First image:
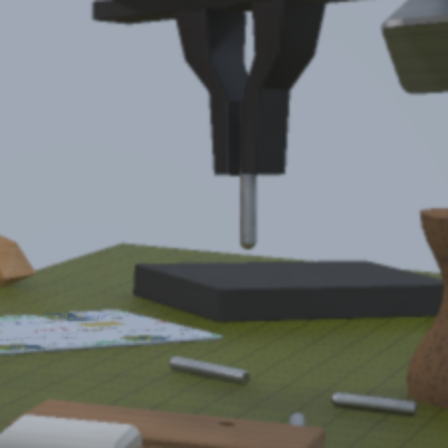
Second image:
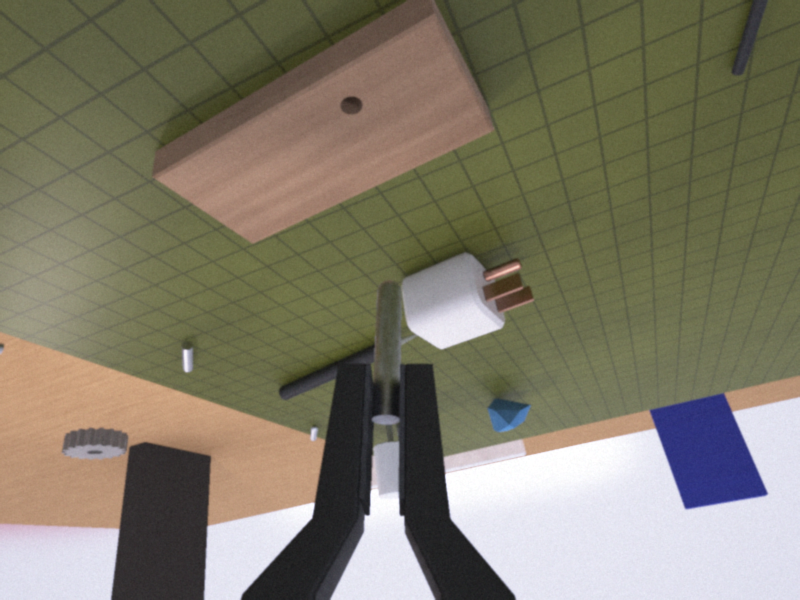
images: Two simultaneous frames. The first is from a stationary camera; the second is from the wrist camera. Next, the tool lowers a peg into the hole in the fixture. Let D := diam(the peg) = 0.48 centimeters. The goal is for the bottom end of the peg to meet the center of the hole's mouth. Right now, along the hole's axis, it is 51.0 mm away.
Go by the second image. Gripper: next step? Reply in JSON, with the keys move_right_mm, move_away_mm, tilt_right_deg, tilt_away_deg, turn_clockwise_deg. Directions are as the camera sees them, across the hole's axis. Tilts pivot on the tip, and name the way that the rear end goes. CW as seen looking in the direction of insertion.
{"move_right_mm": -3.4, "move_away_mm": 0.2, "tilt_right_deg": 8, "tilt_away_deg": 4, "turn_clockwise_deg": 0}
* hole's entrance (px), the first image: (226, 423)
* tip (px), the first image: (248, 249)
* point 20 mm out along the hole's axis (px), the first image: (231, 355)
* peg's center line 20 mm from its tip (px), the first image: (247, 179)
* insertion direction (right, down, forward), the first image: [-0.05, 0.98, 0.17]
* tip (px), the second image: (389, 282)
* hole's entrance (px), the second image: (351, 105)
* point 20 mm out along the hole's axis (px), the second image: (358, 167)
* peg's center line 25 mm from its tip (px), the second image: (386, 402)
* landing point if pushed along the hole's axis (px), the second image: (365, 103)
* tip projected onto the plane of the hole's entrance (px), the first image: (236, 425)
